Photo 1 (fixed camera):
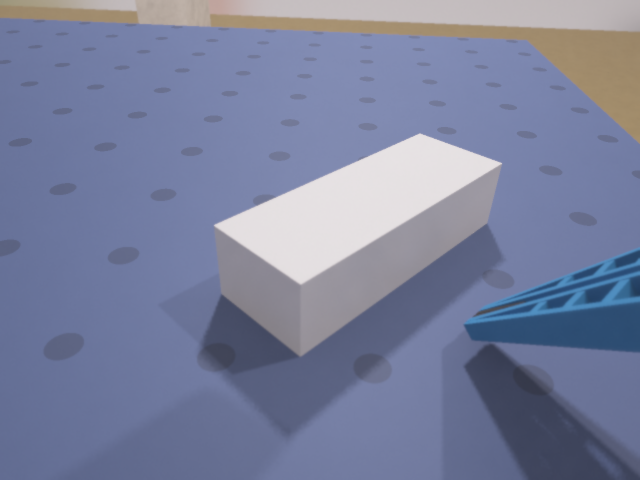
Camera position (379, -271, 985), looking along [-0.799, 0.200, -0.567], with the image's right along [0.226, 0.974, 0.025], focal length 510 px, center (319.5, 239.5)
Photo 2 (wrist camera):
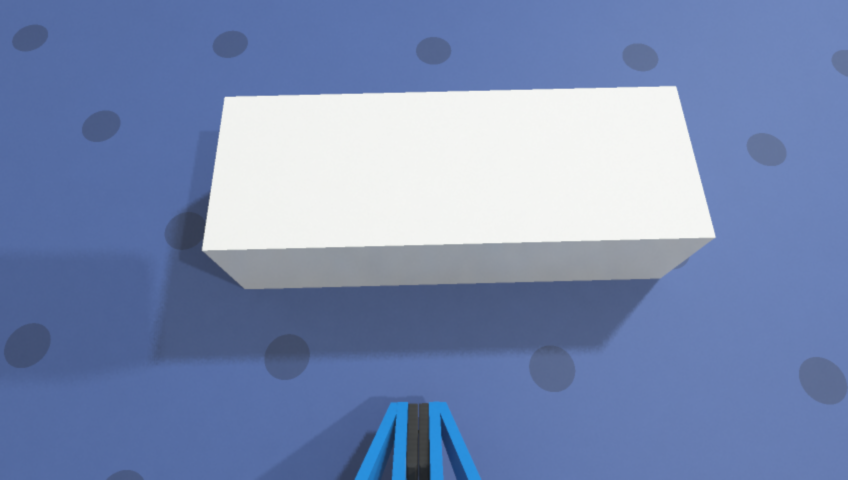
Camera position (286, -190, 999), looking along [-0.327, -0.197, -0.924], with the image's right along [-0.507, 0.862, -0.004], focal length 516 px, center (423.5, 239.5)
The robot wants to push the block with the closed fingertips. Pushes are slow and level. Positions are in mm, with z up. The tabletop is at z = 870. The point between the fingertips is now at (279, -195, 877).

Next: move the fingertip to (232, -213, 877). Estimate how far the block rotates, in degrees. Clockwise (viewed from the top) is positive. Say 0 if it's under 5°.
0

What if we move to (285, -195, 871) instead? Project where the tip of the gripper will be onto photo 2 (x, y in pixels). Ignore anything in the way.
(406, 435)

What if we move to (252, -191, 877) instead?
(491, 320)
